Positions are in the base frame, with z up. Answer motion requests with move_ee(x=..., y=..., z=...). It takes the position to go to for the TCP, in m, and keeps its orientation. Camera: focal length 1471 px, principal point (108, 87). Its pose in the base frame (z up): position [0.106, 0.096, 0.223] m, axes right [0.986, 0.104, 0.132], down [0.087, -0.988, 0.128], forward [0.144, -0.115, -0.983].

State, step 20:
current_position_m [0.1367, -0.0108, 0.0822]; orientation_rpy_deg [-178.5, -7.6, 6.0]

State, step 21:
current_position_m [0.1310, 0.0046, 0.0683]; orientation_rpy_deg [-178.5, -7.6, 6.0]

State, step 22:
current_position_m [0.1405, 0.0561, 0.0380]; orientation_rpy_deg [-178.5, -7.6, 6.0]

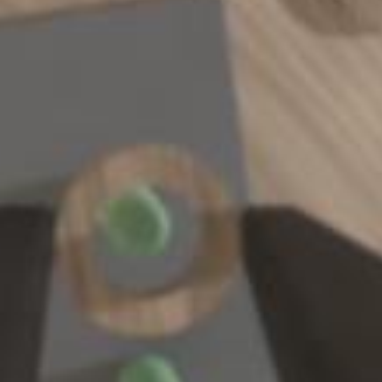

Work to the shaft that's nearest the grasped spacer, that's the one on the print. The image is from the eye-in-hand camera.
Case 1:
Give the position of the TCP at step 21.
[0.1310, 0.0046, 0.0683]
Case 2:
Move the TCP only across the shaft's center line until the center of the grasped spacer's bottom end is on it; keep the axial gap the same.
move_ee(x=0.1406, y=0.0560, z=0.0380)
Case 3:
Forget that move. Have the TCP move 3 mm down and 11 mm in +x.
move_ee(x=0.1515, y=0.0561, z=0.0350)
